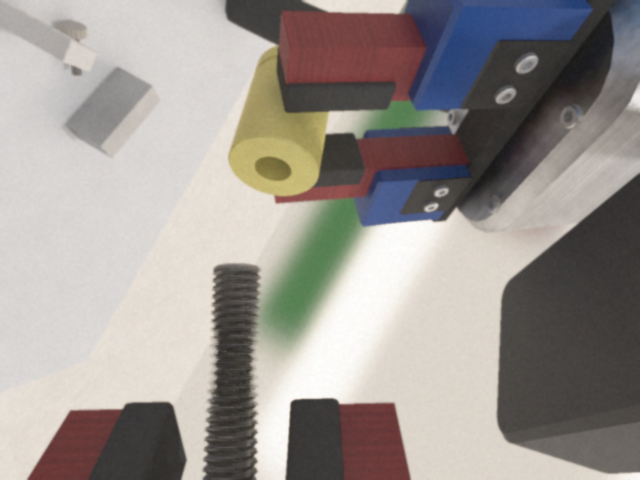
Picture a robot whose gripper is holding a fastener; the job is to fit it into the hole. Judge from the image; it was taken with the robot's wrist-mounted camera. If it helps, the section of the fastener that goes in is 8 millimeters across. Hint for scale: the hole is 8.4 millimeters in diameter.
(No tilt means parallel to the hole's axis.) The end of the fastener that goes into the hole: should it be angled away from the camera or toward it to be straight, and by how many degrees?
Away from the camera, 12°
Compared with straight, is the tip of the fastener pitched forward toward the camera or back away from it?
The tip is pitched forward toward the camera.
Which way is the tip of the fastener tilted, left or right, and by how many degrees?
Left, 12 degrees
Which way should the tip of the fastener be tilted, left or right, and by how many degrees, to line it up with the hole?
Right, 12 degrees
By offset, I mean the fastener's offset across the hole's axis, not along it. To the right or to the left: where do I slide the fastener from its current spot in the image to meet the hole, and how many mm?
To the right, 2.0 mm
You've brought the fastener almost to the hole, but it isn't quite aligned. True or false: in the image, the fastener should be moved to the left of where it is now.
False
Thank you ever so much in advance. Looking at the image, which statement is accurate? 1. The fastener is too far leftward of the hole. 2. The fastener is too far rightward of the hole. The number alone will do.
1
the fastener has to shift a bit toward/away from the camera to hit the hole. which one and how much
away, 10.9 mm
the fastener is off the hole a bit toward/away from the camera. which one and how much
toward, 10.9 mm
